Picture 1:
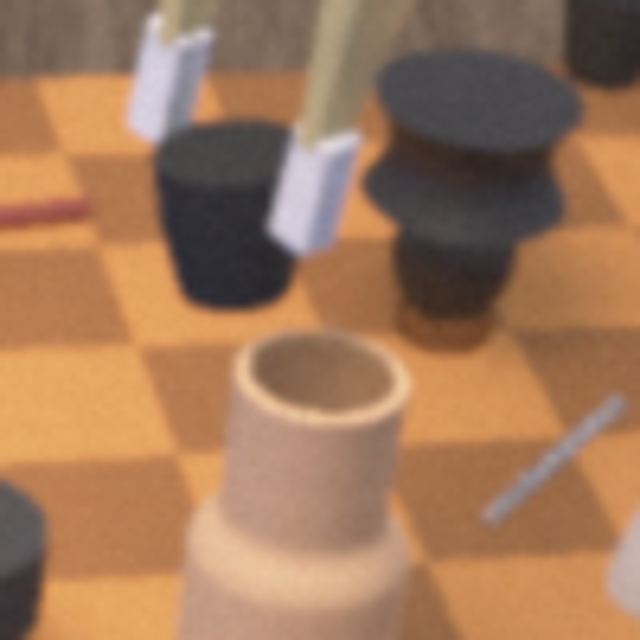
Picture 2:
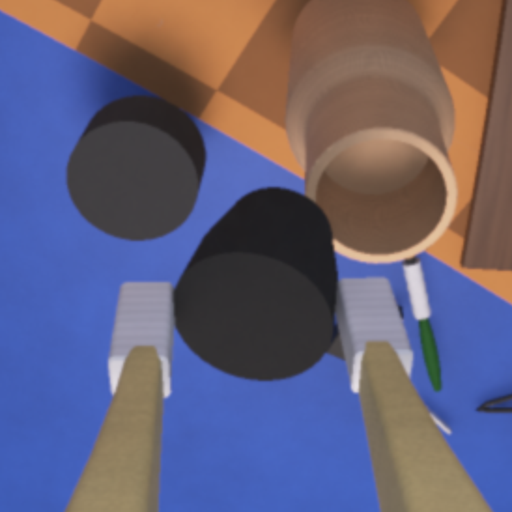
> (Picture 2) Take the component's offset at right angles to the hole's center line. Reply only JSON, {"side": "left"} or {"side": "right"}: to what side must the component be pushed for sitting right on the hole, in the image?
{"side": "right"}
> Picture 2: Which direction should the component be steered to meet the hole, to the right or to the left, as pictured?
It should be steered to the right.
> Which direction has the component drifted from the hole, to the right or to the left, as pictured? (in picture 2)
It has drifted to the left.
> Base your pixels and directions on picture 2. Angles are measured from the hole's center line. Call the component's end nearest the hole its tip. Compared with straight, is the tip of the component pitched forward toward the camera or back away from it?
The tip is pitched forward toward the camera.
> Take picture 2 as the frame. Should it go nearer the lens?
Yes
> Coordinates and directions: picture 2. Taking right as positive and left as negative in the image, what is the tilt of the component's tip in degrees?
8°
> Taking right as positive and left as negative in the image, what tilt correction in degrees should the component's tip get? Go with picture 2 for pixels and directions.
-8°
